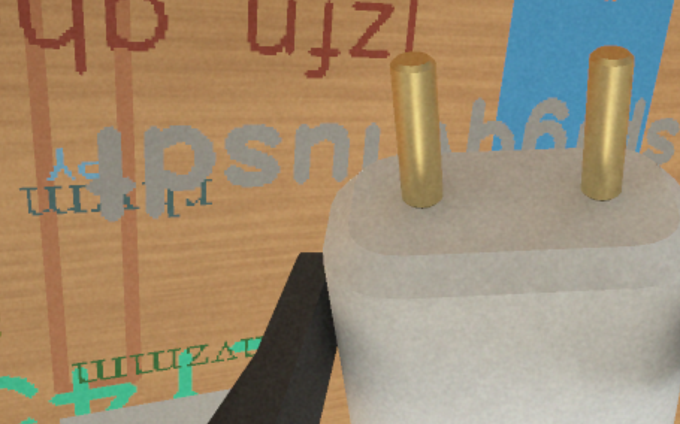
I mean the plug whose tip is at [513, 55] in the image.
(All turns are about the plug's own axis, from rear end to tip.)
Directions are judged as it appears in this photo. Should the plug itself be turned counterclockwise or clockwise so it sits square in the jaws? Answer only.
clockwise
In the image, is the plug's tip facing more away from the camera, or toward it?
toward
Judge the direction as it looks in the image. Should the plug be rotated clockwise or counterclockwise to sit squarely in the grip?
clockwise
